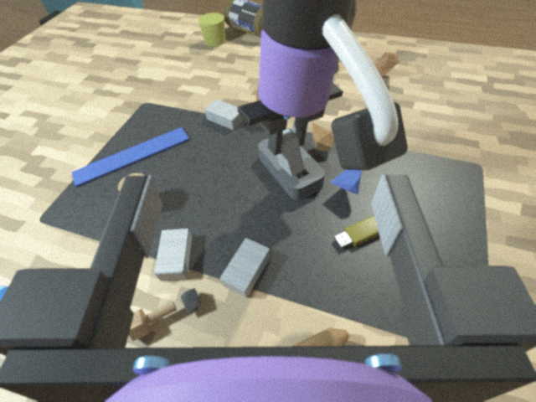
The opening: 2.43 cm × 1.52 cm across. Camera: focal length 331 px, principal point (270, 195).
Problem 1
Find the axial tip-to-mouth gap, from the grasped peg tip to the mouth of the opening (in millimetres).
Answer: 6.6

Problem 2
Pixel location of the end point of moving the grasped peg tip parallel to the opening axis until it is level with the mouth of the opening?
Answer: (292, 171)

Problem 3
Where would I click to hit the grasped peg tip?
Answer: (292, 167)

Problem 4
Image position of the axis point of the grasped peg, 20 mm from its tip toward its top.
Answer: (288, 152)

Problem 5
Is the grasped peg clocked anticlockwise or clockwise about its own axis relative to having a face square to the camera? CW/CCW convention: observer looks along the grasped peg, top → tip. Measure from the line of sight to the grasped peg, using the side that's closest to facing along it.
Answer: anticlockwise

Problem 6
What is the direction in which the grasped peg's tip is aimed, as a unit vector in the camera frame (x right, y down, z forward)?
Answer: [0.24, 0.64, 0.73]

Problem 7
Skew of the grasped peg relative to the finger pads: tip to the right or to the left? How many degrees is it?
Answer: 15 deg right

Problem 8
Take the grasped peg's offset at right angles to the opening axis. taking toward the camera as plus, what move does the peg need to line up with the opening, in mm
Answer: -3.6 mm

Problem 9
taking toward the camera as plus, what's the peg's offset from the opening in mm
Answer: +3.6 mm

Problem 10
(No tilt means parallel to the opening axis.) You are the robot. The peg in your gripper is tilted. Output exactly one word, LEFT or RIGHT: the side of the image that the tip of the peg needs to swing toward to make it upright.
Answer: LEFT

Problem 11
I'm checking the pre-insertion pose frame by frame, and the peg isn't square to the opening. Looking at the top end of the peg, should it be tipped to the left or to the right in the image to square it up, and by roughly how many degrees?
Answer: To the right, about 11°

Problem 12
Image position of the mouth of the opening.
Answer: (296, 169)

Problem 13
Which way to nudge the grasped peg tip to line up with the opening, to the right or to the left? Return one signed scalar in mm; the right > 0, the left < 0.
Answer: 4.9
